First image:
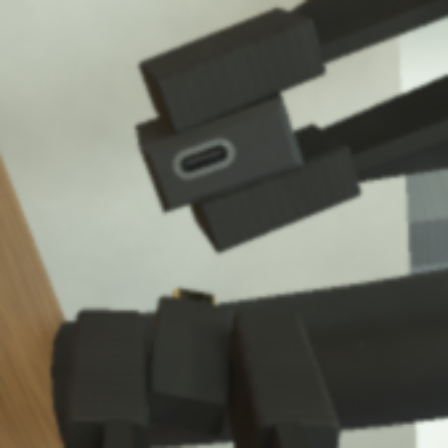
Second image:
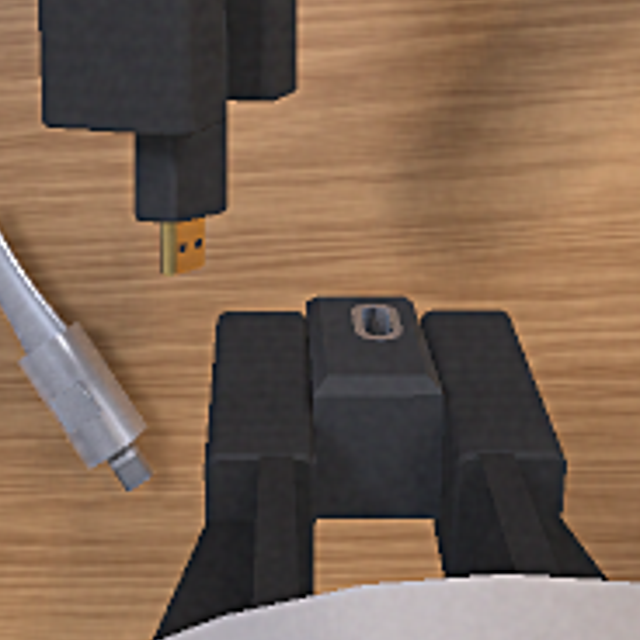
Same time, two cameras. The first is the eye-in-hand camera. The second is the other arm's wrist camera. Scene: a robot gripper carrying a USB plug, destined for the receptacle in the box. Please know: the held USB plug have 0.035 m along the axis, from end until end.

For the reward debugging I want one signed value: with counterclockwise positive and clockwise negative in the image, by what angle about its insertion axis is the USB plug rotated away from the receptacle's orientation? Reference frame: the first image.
-29°
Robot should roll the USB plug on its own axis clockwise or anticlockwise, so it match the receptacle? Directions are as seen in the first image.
anticlockwise
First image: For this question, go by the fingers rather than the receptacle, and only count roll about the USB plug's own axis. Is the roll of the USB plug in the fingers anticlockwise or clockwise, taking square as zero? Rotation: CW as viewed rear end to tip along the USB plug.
clockwise
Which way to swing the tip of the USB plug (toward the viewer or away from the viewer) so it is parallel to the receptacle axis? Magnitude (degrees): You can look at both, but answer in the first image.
0°
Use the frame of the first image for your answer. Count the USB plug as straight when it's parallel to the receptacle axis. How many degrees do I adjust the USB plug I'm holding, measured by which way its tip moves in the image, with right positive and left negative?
-9°
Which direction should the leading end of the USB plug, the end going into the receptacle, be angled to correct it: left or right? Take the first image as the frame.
left
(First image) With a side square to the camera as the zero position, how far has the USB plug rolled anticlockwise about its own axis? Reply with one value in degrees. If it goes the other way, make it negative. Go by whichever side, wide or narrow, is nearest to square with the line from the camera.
-7
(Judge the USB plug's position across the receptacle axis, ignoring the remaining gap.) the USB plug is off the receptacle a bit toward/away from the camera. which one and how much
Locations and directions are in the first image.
away, 24.4 mm
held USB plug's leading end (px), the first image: (194, 295)
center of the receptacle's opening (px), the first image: (203, 159)
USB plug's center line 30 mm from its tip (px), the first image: (186, 392)
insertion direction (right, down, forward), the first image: [-0.03, -0.35, 0.94]
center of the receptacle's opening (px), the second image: (376, 321)
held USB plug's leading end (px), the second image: (182, 270)
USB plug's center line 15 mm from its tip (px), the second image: (182, 153)
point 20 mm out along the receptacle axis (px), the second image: (379, 159)
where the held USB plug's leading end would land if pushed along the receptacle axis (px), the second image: (182, 292)
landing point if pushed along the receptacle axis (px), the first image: (192, 288)
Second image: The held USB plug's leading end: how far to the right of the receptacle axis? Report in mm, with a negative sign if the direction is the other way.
-23.9
